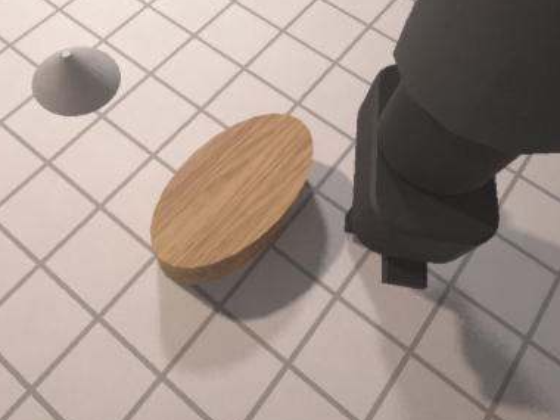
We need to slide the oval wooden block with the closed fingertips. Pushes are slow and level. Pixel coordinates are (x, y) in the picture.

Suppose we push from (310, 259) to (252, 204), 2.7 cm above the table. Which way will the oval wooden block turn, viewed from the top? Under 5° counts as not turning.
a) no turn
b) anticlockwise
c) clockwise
a
